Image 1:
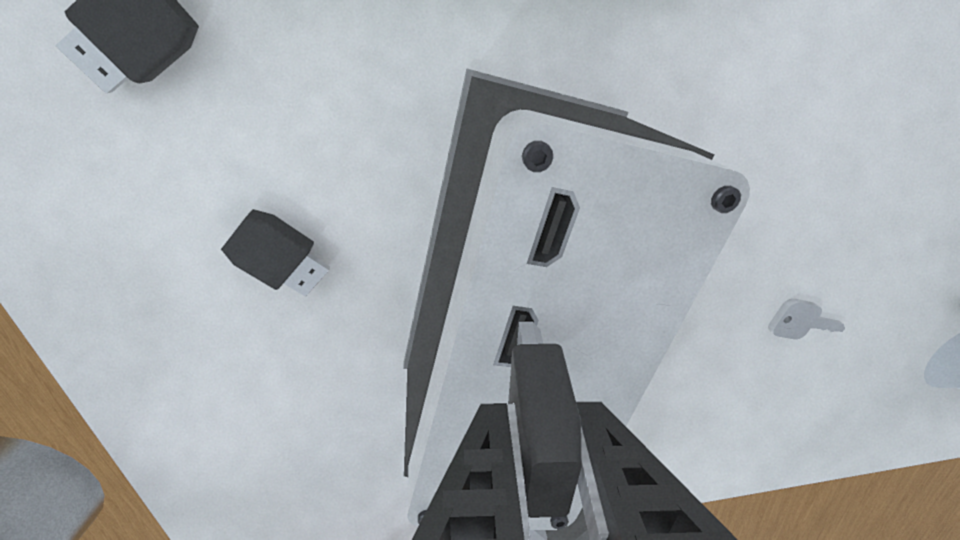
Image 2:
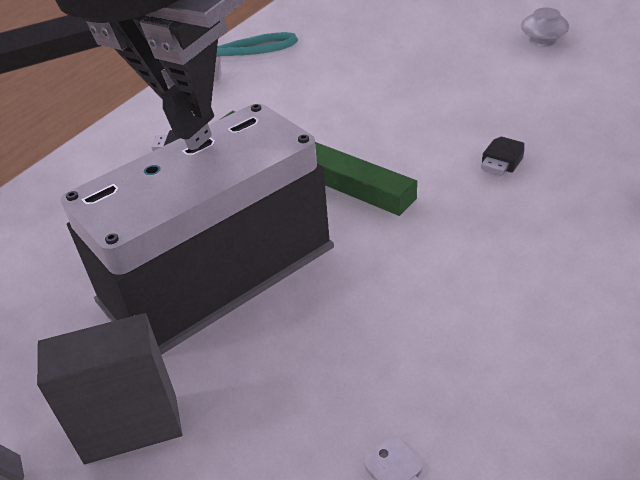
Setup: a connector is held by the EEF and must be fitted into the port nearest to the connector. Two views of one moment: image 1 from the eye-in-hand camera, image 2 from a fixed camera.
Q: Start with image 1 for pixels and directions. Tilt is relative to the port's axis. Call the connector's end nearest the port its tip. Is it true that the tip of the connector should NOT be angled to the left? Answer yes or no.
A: no
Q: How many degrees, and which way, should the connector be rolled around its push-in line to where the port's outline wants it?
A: 14° clockwise.
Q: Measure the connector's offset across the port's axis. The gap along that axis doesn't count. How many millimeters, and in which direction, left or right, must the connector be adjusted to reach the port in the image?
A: 1.6 mm, left
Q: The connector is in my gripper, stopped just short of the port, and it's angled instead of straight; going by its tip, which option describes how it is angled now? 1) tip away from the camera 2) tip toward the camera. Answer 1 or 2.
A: 2
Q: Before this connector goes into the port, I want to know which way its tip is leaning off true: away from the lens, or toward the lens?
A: Toward the lens
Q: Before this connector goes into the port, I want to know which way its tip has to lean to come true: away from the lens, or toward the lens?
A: Away from the lens
